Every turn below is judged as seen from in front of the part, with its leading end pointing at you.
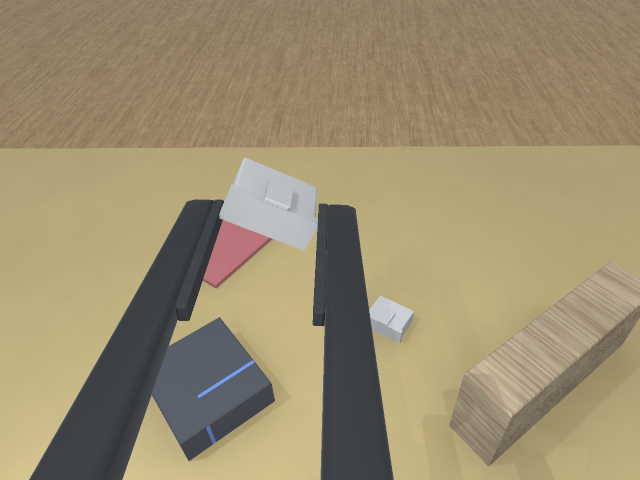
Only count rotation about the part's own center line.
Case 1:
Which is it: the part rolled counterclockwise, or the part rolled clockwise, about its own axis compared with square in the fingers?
counterclockwise
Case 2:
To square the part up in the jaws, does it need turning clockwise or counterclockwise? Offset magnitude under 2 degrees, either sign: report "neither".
clockwise
